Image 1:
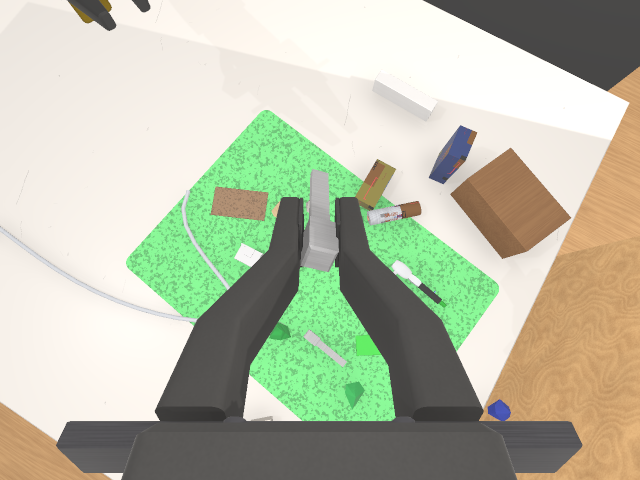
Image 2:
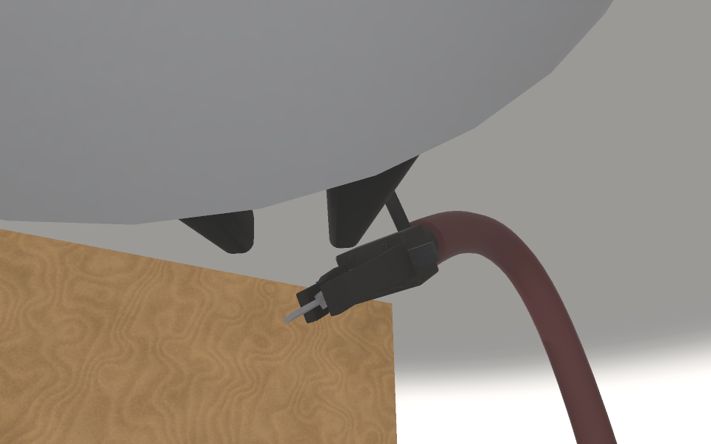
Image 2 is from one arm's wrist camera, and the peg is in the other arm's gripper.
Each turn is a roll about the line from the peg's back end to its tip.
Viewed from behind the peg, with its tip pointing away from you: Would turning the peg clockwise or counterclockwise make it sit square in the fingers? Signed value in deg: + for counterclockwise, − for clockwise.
+18
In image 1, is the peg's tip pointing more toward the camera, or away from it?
Away
